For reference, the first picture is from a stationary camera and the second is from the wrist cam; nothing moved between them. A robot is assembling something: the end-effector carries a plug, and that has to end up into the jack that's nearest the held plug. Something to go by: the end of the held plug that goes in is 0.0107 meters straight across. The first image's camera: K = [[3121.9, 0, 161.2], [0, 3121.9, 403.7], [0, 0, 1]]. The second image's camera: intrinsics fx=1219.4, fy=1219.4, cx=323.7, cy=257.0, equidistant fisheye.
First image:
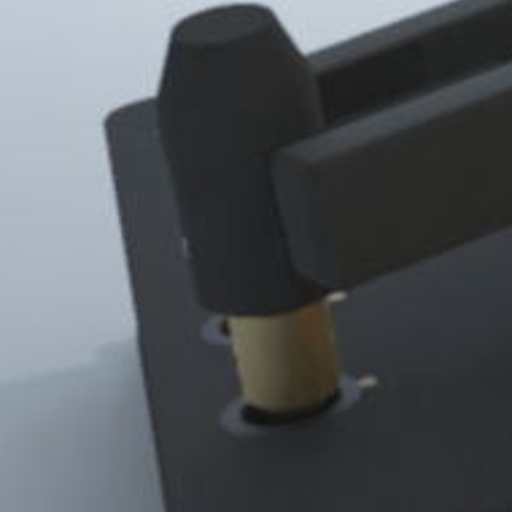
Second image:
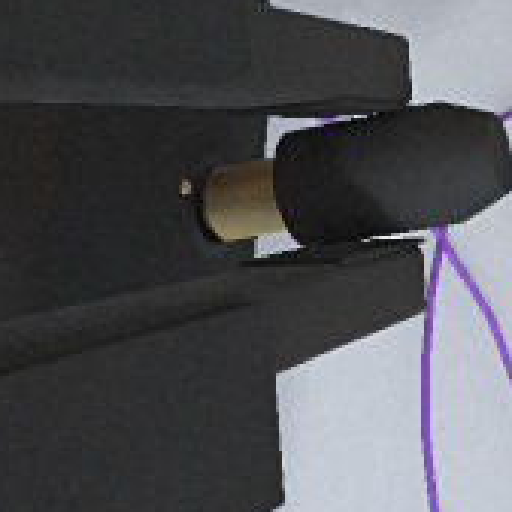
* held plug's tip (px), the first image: [294, 397]
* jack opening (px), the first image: [291, 404]
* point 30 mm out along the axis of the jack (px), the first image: [226, 144]
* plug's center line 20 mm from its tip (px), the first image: [262, 230]
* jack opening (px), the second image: [213, 205]
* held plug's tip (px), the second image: [214, 206]
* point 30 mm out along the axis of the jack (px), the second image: [407, 193]
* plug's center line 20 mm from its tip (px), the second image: [339, 182]
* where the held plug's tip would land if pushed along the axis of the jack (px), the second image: [210, 206]
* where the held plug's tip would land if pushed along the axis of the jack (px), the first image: [296, 402]
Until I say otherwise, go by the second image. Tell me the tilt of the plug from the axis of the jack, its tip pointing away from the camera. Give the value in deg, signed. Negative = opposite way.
0
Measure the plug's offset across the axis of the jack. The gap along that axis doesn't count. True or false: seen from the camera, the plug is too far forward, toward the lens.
True
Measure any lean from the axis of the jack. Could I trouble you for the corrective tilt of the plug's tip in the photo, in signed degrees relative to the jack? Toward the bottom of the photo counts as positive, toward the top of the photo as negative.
-6°
